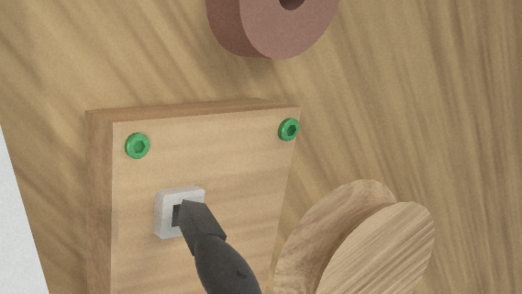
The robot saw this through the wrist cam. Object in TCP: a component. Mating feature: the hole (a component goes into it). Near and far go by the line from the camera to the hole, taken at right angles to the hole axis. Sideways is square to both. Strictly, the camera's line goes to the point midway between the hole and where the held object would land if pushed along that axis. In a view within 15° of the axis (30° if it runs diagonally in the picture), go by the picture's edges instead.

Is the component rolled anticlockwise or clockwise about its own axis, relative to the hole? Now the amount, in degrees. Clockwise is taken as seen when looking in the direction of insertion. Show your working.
Across its tip, its midline runs from (179, 209) to (201, 213)
Matched to the hole, that would run from (178, 211) to (202, 211)
So it's rolled about 11° clockwise
So: 11° clockwise
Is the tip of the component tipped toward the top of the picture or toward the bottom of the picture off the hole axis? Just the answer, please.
Up
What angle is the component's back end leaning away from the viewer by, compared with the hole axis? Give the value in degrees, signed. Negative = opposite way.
-17
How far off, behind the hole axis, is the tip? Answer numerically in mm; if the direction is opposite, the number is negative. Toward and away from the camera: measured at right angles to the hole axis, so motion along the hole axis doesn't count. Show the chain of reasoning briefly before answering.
Tip at (190, 211), hole at (182, 214)
Gap along the axis ≈ 1.4 mm
Pushed straight in, it lands at (187, 209)
Its miss has a component of 1.4 px away from the viewer
Scale that way ≈ 2.91 px/mm
Offset = 1.4 / 2.91 = 0.5 mm
So: 0.5
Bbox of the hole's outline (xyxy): [171, 201, 194, 227]
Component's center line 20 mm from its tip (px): (209, 246)
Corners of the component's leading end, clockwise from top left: (182, 198), (205, 202), (198, 224), (176, 220)
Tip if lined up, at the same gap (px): (185, 216)
